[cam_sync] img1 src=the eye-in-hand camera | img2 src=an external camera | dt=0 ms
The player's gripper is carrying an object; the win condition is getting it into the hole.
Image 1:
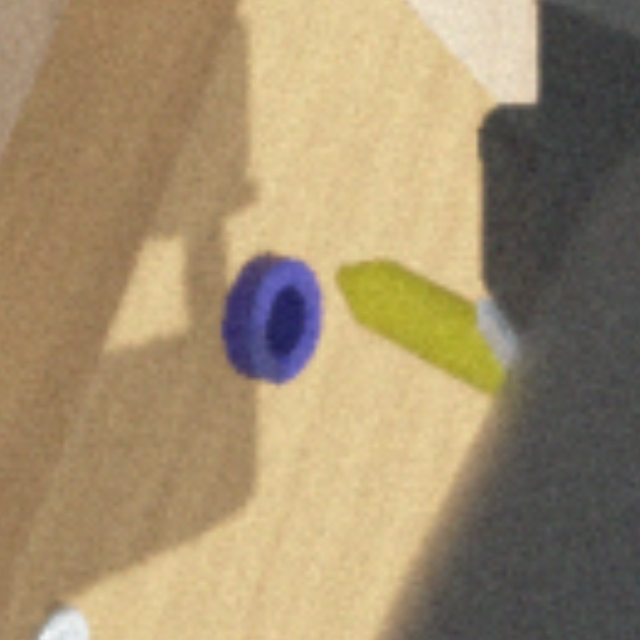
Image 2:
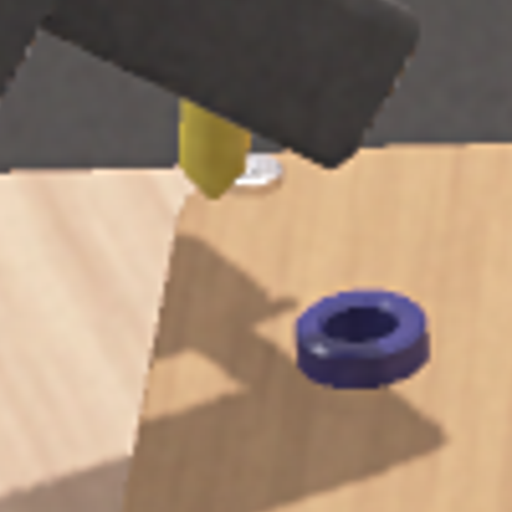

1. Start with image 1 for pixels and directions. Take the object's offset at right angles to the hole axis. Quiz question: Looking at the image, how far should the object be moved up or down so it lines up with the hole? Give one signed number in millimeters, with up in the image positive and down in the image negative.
-4.3 mm
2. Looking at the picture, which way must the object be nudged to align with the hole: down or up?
Down
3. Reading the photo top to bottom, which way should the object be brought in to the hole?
Toward the bottom
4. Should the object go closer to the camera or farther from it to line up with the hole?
Farther
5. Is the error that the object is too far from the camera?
No
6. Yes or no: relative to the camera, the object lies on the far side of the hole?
No
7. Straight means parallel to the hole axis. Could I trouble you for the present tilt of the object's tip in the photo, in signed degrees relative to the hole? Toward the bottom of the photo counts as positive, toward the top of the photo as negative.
-14°
